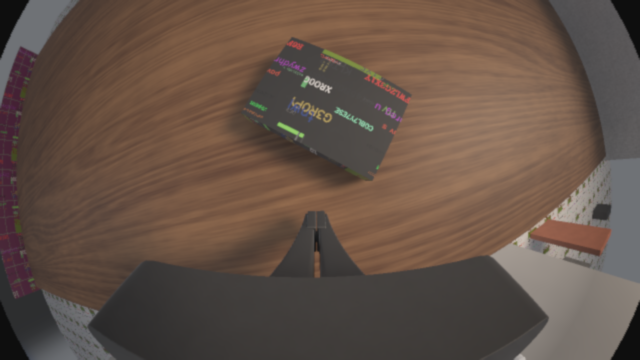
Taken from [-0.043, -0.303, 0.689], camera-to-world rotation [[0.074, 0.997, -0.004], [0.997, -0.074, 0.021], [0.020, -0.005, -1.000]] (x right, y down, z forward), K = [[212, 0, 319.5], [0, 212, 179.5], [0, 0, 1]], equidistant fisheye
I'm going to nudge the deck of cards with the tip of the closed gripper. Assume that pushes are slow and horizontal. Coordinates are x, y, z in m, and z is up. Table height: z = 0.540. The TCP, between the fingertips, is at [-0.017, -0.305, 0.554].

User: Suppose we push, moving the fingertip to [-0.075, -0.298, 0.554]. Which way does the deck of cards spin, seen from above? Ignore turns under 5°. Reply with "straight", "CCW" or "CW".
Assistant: straight
